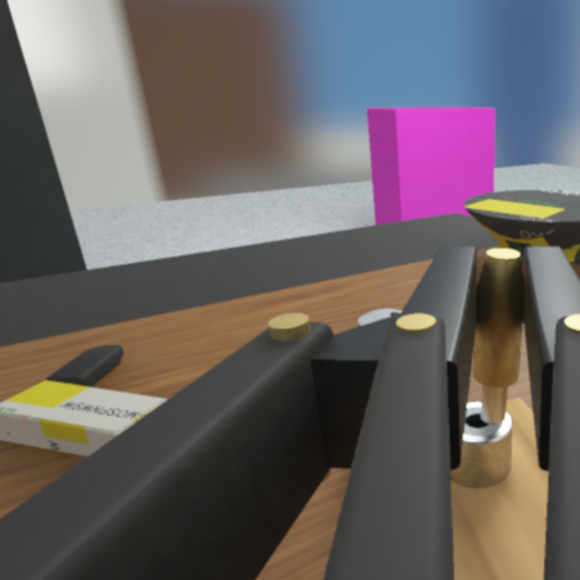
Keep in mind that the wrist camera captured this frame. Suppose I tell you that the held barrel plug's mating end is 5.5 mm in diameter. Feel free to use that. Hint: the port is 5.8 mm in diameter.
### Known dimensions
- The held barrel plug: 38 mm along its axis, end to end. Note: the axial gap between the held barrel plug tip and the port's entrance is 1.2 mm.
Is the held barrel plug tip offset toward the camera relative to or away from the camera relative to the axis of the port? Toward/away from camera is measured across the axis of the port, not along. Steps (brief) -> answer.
Bottom at x=493, y=419, port at x=477, y=420
Gap along the axis ≈ 1.2 mm
Pushed straight in, it lands at x=492, y=424
Its miss has a component of 3.1 px toward the camera
Scale that way ≈ 2.66 px/mm
Offset = 3.1 / 2.66 = 1.2 mm
So: Toward
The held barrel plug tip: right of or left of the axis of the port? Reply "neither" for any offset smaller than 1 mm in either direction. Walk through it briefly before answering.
Bottom at x=493, y=419, port at x=477, y=420
Gap along the axis ≈ 1.2 mm
Pushed straight in, it lands at x=492, y=424
Its miss has a component of 15.2 px right
Scale that way ≈ 4.54 px/mm
Offset = 15.2 / 4.54 = 3.3 mm
So: Right
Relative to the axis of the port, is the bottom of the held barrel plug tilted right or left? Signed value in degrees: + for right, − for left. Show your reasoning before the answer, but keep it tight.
Bottom at x=493, y=419
30 mm back along its center line: x=501, y=291
If it were straight, that would be at x=494, y=290
The difference has a component of 6.3 px right
At about 5.08 px/mm, that's 6.3 / 5.08 = 1.2 mm
Its top leans asin(1.2 / 30) = 2° that way, so its bottom points left
So: -2
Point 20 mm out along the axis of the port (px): x=477, y=339
